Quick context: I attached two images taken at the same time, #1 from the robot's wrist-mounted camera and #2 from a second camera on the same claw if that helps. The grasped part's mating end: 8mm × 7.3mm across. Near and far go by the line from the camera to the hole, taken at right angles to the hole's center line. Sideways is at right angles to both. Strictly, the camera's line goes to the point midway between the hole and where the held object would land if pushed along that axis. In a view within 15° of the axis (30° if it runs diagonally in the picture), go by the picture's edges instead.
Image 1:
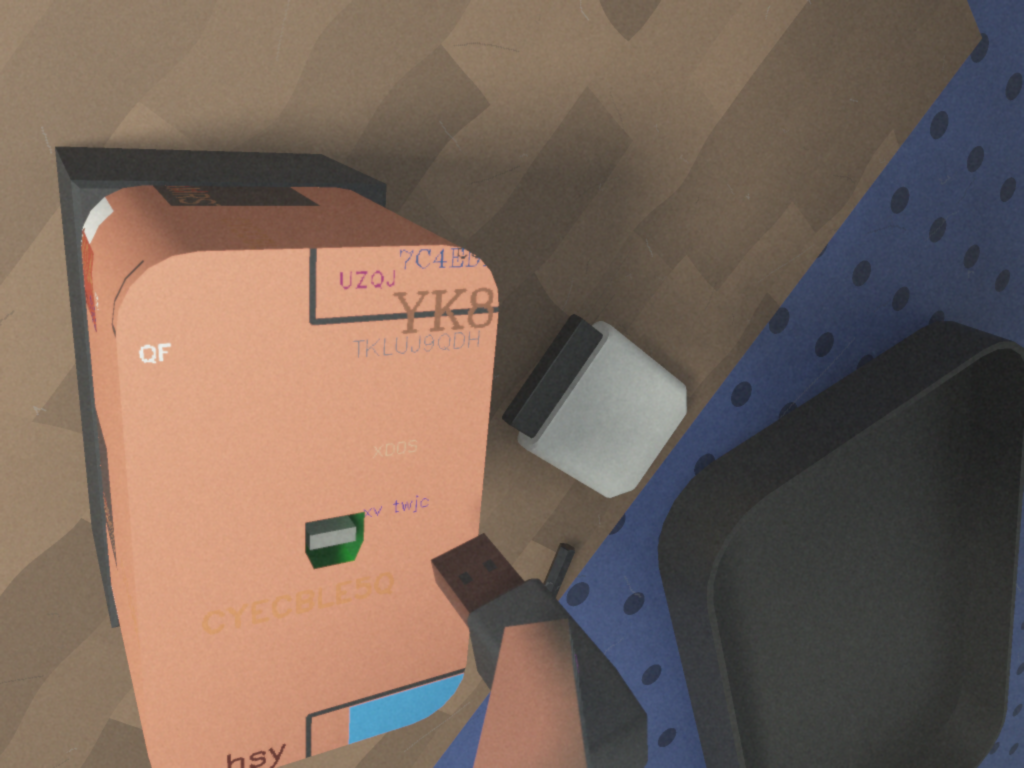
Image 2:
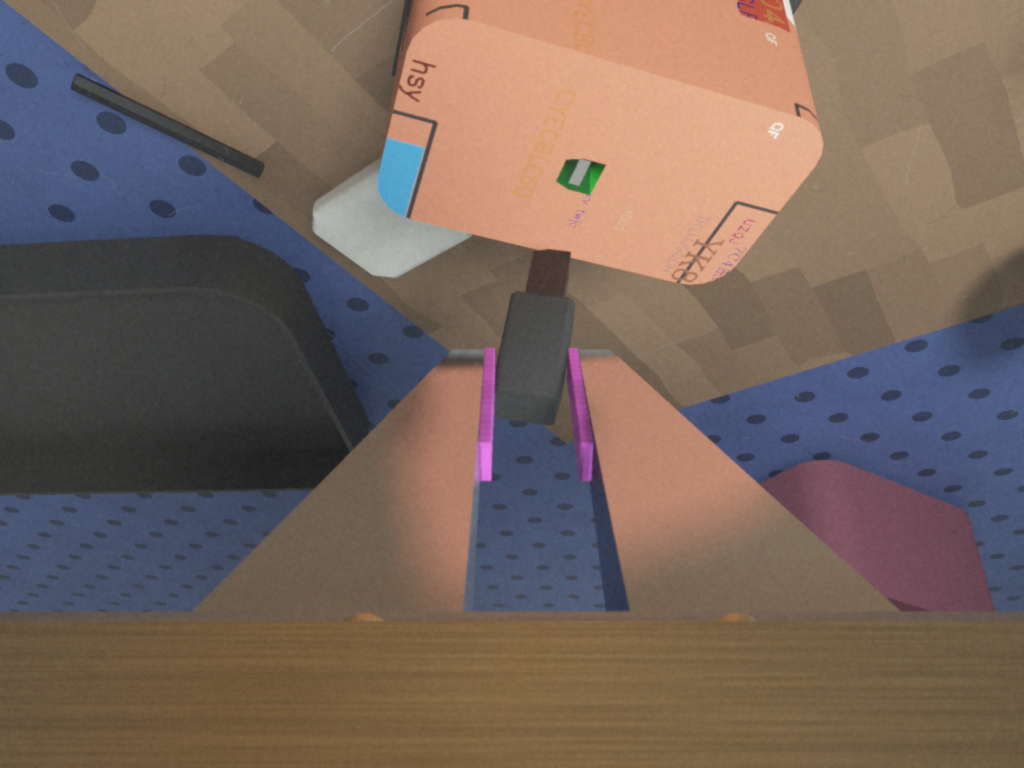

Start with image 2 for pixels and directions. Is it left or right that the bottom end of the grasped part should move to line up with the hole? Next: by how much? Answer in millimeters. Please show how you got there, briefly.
Leading end at [551, 262], hole at [579, 175]
Gap along the axis ≈ 10.2 mm
Pushed straight in, it lands at [552, 223]
Its miss has a component of 27.2 px left
Scale that way ≈ 5.13 px/mm
Offset = 27.2 / 5.13 = 5.3 mm
Final answer: Right, 5.3 mm
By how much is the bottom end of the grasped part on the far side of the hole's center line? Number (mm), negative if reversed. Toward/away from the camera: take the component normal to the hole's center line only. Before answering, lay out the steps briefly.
Image 2: leading end at [551, 262], hole at [579, 175]
Image 1: leading end at [460, 564], hole at [335, 541]
Let g be the gap along the axis, d the offset away from image 2's camera, and s the offset to the right in image 2
s ≈ -5.3 mm
In image 2 it looks 16.3 mm out along the axis: 0.68 g + 0.73 d + 0.02 s = 16.3
In image 1 it looks 12.0 mm across the axis (right is positive): 0.99 d + 0.14 s = 12.0
Solving: g = 10.3 mm, d = 12.9 mm
Final answer: 12.9
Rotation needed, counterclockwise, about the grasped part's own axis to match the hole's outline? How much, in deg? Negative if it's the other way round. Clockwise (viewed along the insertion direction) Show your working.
Across its leading end, its midline runs from [533, 259] to [570, 264]
Matched to the hole, that would run from [534, 256] to [569, 268]
So it's rolled about 17° counterclockwise
Final answer: -17
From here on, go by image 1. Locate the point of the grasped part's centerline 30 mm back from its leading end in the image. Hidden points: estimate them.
[591, 733]
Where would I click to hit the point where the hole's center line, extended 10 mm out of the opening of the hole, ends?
[360, 581]
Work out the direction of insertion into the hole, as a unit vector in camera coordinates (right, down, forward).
[-0.49, -0.36, 0.80]
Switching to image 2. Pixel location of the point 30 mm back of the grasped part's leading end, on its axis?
[528, 390]
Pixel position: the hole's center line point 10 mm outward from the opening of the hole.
[579, 213]
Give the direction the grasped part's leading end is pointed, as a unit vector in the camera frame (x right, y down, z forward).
[0.16, -0.83, 0.53]
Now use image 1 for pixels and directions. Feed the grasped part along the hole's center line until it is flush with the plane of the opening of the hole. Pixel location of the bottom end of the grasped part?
[428, 526]
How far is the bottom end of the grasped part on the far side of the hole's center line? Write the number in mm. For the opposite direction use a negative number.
8.0
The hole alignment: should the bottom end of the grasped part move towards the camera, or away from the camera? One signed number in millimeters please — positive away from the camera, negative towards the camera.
-8.0
